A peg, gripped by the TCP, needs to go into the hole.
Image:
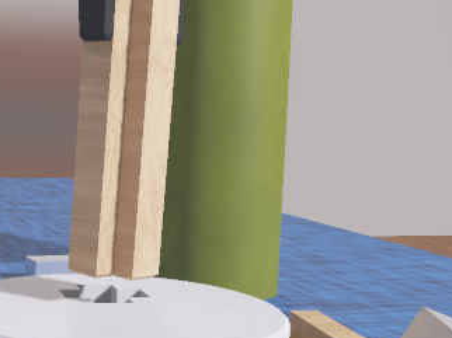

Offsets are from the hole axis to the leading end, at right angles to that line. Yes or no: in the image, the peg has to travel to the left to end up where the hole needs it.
Yes

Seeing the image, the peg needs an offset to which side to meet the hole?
The left

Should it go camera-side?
No.

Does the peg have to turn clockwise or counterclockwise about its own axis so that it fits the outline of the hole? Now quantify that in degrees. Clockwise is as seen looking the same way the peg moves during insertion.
33 degrees clockwise

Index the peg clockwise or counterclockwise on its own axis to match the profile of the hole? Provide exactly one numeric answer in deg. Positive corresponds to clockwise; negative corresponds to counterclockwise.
+33

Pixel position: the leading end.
x=112, y=271

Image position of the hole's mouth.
x=103, y=293

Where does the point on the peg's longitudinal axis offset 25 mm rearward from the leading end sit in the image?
x=117, y=198

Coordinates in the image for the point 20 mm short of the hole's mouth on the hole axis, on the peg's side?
x=105, y=237

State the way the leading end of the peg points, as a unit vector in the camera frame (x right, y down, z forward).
[-0.06, 0.99, 0.12]

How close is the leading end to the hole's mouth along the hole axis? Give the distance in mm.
10.2 mm

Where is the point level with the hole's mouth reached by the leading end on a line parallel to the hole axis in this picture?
x=111, y=300
